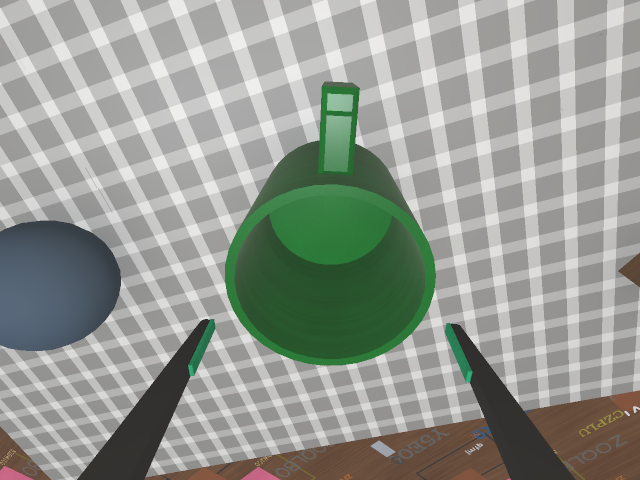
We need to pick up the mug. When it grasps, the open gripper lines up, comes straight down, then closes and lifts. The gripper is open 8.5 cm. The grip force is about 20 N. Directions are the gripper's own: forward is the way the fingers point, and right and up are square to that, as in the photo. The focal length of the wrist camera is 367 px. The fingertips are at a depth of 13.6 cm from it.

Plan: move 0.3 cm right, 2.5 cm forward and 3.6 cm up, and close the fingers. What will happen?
It's held firmly, and lifts cleanly.

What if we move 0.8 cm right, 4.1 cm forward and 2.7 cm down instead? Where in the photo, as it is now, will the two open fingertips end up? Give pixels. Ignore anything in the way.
(261, 315) and (431, 319)

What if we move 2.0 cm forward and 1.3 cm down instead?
(232, 318) and (427, 322)
